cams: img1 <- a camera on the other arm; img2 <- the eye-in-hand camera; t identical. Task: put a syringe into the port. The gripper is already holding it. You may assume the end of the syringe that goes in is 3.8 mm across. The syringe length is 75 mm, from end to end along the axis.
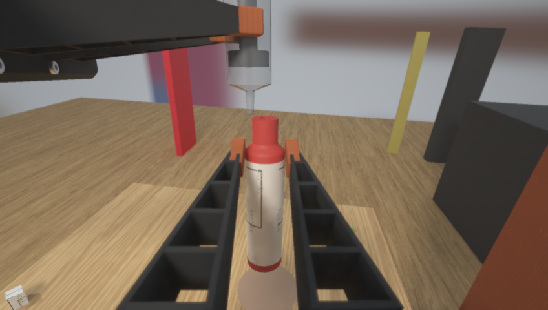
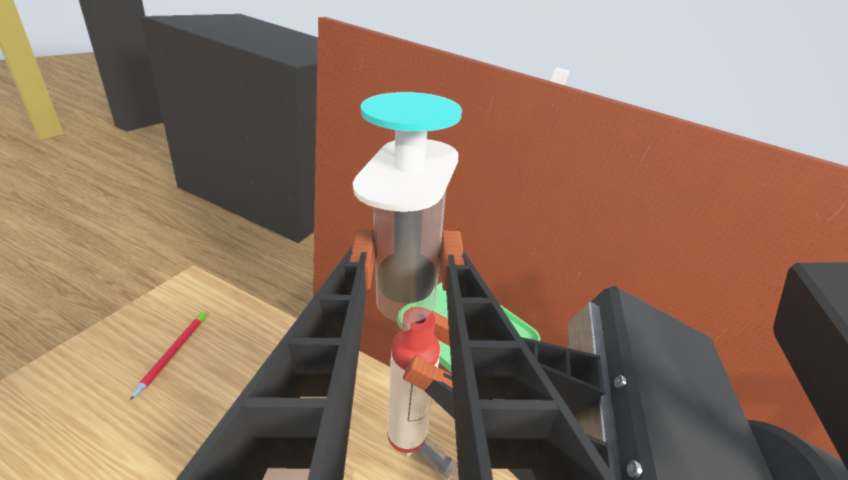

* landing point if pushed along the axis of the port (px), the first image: (250, 116)
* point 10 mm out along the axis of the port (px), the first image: (265, 94)
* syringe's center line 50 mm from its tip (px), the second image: (409, 200)
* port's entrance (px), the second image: (419, 318)
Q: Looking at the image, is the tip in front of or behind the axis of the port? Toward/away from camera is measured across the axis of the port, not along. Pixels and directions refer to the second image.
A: in front
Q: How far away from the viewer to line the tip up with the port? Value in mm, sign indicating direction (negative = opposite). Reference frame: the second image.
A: 5.8
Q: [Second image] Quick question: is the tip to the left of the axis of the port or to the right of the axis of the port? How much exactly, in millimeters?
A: left, 4.4 mm
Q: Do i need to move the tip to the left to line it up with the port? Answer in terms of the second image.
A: no
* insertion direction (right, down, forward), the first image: [-0.02, 0.94, 0.33]
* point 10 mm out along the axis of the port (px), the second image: (421, 297)
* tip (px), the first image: (250, 114)
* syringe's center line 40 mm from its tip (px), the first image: (247, 14)
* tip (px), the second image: (405, 327)
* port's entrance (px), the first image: (265, 117)
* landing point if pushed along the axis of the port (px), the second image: (405, 329)
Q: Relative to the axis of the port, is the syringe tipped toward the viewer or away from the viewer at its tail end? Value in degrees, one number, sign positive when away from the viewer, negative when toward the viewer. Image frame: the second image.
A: -1
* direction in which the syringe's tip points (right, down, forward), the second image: [-0.05, 0.81, 0.59]
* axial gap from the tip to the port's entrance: 1.1 mm
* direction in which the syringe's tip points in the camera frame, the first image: [0.00, 0.95, 0.31]
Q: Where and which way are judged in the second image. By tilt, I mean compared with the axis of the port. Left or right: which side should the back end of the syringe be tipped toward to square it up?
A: Right
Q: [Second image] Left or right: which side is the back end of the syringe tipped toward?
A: Left
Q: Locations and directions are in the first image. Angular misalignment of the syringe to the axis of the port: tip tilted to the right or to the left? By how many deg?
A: right, 1°
